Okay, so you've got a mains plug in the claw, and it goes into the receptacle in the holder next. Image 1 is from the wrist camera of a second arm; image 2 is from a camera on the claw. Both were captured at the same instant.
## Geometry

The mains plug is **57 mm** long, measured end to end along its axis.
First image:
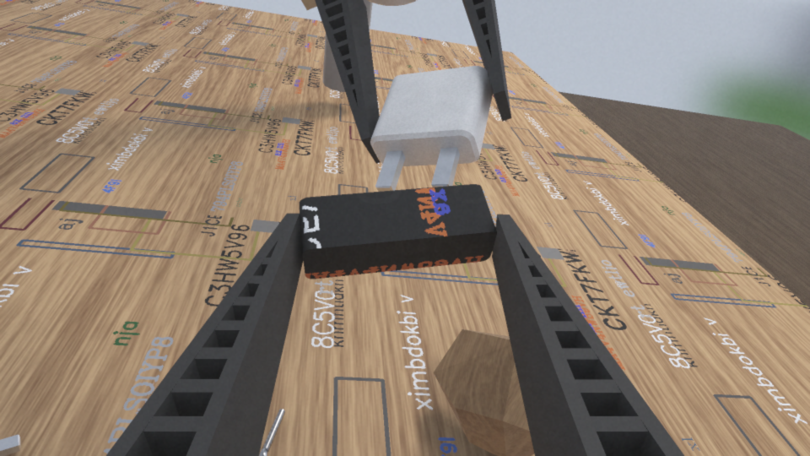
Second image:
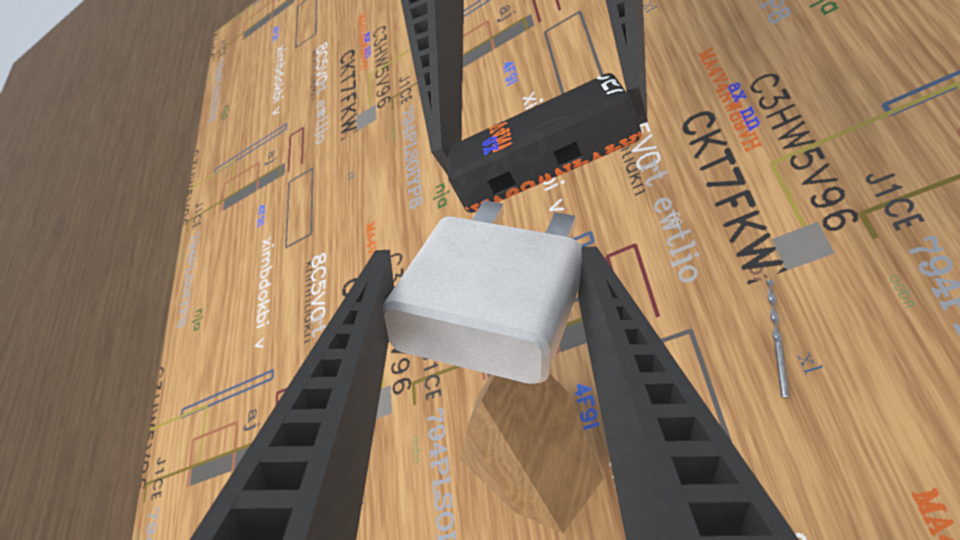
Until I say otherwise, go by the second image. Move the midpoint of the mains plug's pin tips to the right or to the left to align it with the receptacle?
Right
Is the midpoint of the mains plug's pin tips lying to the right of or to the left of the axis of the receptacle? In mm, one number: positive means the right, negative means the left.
-4.8
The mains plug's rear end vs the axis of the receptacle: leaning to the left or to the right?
Left
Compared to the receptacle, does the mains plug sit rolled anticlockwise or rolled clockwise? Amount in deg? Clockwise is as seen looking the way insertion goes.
Clockwise, 23°
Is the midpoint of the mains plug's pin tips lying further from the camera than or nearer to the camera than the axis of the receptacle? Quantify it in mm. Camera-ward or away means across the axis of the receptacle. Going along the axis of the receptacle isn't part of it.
Further, 7.2 mm
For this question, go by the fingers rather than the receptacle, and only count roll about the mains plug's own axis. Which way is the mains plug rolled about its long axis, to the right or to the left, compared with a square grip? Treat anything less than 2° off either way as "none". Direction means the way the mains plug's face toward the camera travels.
none
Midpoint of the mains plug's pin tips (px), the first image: (412, 189)
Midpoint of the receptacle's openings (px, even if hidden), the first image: (402, 205)
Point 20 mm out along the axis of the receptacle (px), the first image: (393, 162)
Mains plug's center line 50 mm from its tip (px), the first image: (439, 96)
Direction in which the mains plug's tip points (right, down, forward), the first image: [-0.23, 0.81, -0.54]
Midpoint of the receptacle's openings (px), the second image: (534, 169)
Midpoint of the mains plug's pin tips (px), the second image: (529, 212)
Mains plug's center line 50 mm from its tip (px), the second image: (471, 326)
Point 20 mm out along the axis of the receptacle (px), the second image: (543, 200)
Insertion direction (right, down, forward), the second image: [-0.06, -0.58, 0.81]
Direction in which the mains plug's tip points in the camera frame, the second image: [0.34, -0.62, 0.71]
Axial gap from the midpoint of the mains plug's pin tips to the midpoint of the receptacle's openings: 12.1 mm
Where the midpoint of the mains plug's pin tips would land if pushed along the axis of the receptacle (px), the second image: (524, 193)
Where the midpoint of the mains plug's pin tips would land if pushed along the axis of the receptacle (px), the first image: (418, 215)
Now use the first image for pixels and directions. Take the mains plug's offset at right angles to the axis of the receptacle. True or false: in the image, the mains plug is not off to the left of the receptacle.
True
